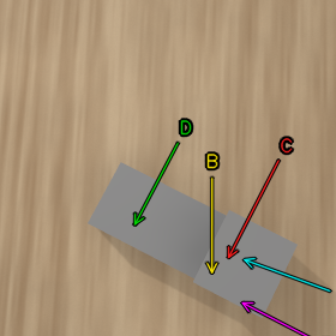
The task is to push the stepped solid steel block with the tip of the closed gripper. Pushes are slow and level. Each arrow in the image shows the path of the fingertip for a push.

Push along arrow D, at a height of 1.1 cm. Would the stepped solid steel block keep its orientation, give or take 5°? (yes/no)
no
